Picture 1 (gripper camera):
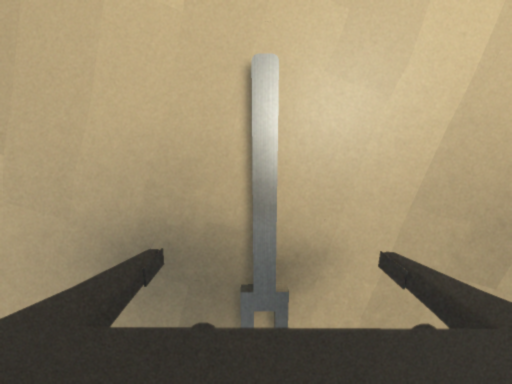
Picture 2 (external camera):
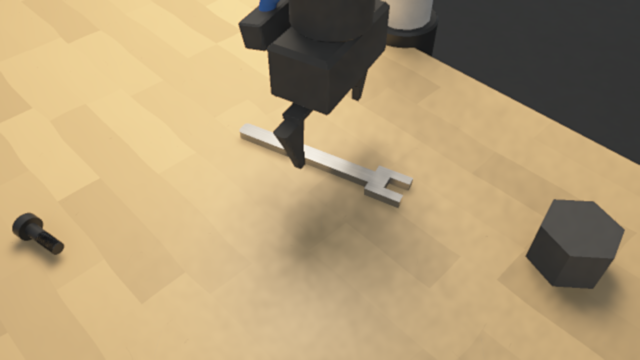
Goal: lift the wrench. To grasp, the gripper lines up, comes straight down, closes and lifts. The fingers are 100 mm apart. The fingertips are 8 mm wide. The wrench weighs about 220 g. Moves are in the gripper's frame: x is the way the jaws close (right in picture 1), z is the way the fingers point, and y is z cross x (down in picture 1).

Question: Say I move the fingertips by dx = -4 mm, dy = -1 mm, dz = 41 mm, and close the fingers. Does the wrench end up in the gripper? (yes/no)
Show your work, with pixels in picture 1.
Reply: Open fingertips: [183, 223] and [335, 225]
Their height above the table: 6 mm
Way in: clear.
The fingers overlap it by 3 mm from their tips.
Width at the pads: 14 mm
Once gripped, the pads press on it head-on.
Weight: about 220 g
Center of mass: [264, 223], 0 mm horizontally from the middle of where it's gripped
The pads can hold that.
Answer: yes

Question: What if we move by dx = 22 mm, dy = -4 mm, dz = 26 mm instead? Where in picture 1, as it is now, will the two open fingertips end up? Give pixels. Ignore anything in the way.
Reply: [221, 228] and [390, 230]

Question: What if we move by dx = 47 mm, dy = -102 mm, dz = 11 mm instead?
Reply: [271, 21] and [501, 29]

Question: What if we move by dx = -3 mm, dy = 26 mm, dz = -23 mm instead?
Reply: [134, 349] and [397, 350]

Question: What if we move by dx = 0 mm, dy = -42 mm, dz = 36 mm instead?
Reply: [185, 160] and [352, 163]

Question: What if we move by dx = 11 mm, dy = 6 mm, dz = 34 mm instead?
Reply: [205, 237] and [363, 239]

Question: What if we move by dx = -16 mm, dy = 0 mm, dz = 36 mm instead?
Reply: [161, 227] and [319, 230]
